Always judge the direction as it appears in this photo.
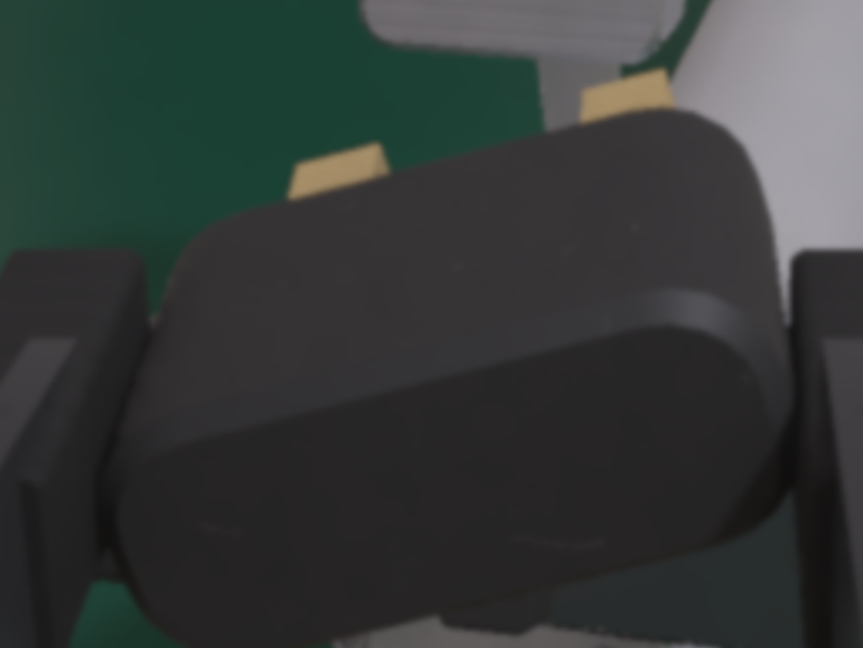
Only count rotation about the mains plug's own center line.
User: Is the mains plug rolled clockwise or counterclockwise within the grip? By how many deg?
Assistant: Counterclockwise, 15°
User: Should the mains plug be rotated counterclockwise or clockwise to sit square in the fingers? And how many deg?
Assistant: Clockwise, 15°
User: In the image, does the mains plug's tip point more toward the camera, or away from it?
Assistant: Away
